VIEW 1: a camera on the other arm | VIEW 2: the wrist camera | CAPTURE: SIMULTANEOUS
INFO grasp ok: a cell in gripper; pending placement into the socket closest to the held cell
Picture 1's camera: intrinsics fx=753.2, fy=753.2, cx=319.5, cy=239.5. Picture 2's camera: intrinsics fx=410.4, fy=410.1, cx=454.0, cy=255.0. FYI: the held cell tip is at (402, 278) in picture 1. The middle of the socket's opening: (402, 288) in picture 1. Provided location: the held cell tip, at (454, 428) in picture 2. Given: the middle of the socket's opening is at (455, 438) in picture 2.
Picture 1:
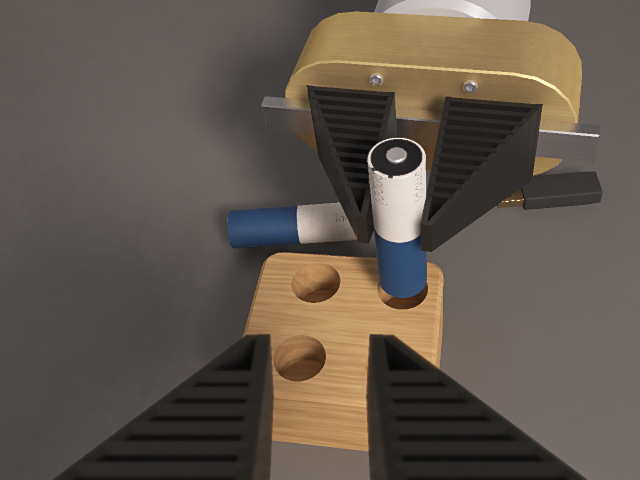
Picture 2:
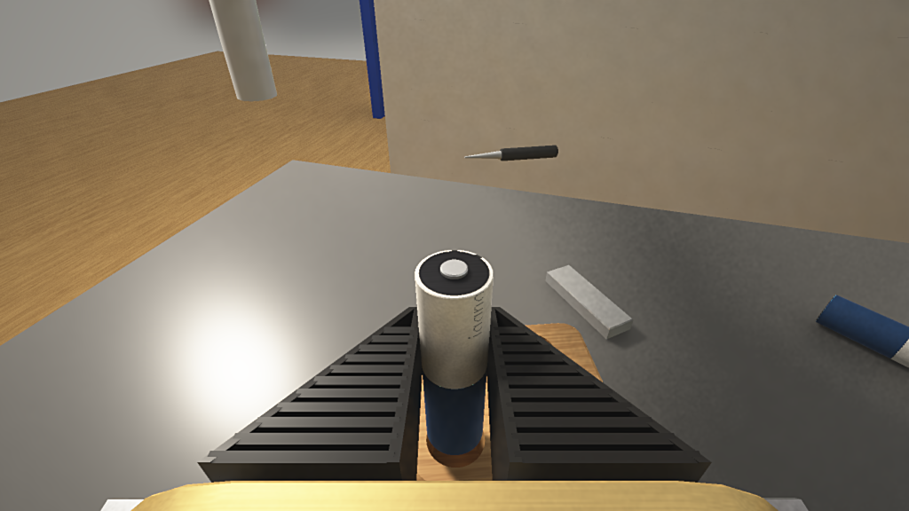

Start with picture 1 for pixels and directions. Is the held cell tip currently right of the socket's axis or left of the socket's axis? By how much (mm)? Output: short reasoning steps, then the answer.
Lower end at (402, 278), socket at (402, 288)
Gap along the axis ≈ 6.2 mm
Pushed straight in, it lands at (403, 288)
Its miss has a component of 0.8 px right
Scale that way ≈ 2.59 px/mm
Offset = 0.8 / 2.59 = 0.3 mm
=> Right, 0.3 mm
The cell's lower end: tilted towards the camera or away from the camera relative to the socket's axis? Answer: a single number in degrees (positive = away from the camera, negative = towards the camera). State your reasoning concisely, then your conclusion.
Lower end at (402, 278)
50 mm back along its center line: (398, 189)
If it were straight, that would be at (397, 189)
The difference has a component of 0.1 px away from the camera
At about 2.21 px/mm, that's 0.1 / 2.21 = 0.0 mm
Its top leans asin(0.0 / 50) = 0° that way
=> 0
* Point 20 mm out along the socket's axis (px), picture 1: (400, 256)
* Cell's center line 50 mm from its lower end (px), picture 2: (454, 317)
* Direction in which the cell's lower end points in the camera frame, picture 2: [0.00, 0.81, 0.59]
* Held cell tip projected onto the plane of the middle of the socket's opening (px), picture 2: (454, 438)
